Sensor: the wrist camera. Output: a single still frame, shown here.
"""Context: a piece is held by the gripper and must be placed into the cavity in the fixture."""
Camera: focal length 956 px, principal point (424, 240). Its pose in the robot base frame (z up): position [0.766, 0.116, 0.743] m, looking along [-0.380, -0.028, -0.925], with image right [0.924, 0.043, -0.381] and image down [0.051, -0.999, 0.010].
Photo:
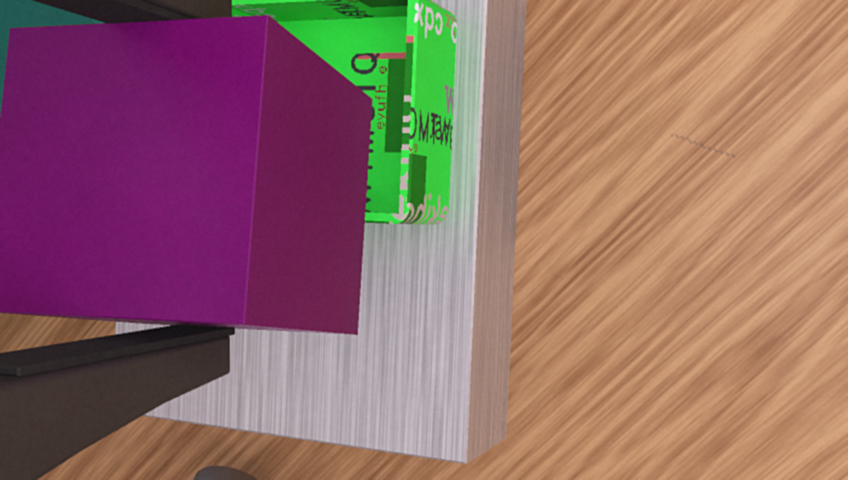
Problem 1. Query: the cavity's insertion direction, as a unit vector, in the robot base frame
[0.00, 0.00, -1.00]
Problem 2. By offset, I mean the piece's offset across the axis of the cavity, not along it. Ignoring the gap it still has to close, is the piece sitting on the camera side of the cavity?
Yes
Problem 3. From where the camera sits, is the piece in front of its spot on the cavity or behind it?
in front
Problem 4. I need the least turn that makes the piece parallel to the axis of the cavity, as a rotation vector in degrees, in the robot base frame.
[8, -6, 0]
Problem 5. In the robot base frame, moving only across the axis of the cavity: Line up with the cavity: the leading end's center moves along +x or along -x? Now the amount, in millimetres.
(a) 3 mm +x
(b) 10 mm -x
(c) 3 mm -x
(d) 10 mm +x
c
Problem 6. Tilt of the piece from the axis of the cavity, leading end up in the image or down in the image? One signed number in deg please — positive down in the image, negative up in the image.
+9
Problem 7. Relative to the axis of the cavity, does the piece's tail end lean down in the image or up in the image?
up
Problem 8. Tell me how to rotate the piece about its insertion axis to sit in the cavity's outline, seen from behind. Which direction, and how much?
Clockwise, 2 degrees
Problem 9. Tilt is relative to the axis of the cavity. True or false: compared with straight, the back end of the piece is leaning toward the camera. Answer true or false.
true
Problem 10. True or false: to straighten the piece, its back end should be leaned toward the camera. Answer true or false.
false
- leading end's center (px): (257, 213)
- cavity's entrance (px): (308, 105)
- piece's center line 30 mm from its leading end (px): (146, 176)
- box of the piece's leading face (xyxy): [146, 99, 372, 335]
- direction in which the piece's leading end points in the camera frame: [0.28, 0.13, 0.95]
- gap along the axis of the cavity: 20 mm
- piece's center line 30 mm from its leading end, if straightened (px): (122, 210)
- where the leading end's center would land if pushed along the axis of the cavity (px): (320, 215)
